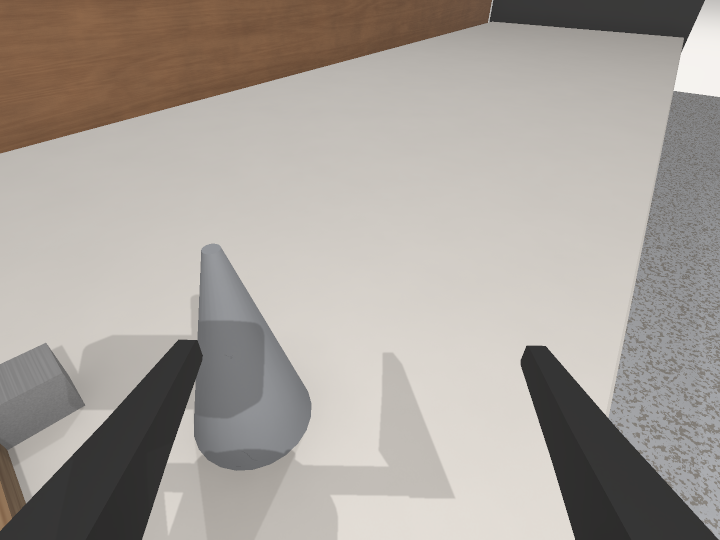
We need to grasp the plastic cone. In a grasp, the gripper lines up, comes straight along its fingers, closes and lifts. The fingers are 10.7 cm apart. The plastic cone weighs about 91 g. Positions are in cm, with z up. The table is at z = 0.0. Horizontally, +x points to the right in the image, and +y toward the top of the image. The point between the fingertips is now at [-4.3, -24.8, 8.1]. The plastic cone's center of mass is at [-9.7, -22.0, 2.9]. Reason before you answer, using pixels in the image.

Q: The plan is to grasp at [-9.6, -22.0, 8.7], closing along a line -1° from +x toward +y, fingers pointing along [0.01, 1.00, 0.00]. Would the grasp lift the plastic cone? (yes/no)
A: Open fingertips: [79, 278] and [363, 283]
Their height above the table: 8.7 cm
Way in: clear.
The fingers overlap it by 0.9 cm from their tips.
Width at the pads: 1.6 cm
Once gripped, the pads press on it about 15° from head-on.
Weight: about 91 g
Center of mass: [244, 377]
The pads can hold that.
Answer: yes
